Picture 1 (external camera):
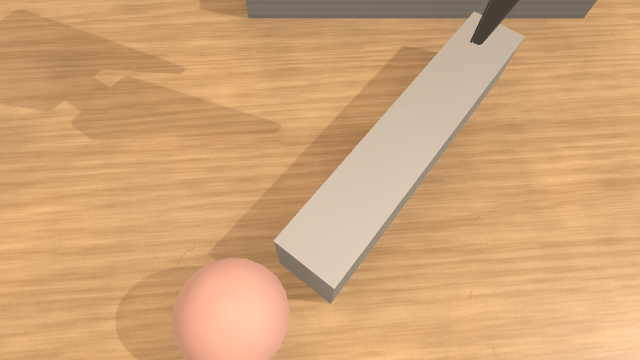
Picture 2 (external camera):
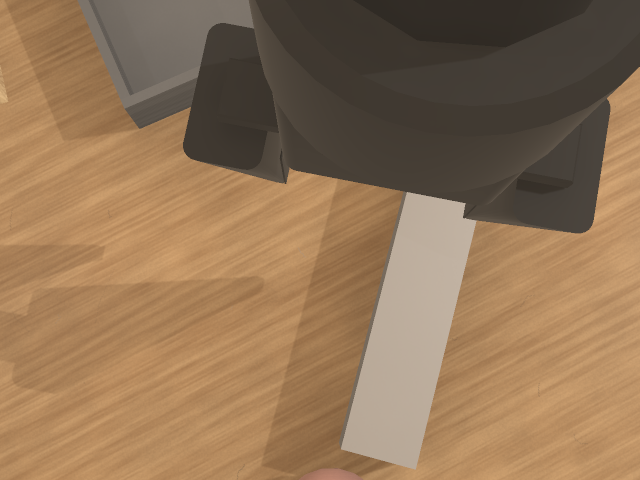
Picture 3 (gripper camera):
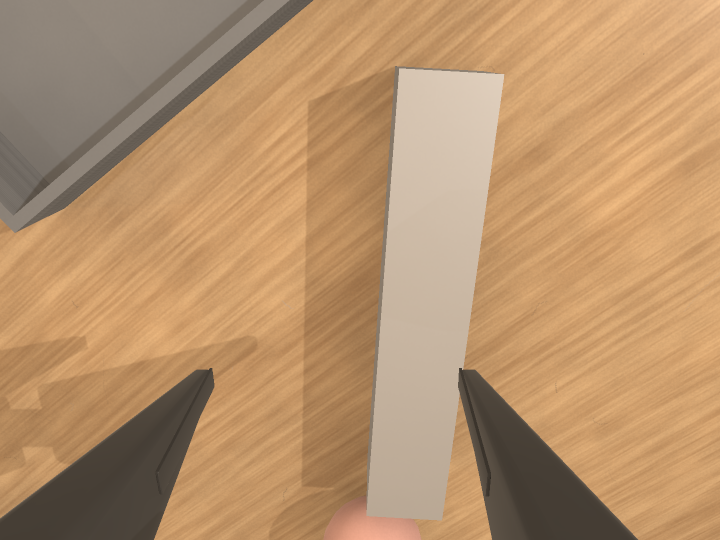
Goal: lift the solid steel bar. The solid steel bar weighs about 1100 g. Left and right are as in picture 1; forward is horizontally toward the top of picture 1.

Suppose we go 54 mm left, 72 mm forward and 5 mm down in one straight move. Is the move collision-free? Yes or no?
Yes
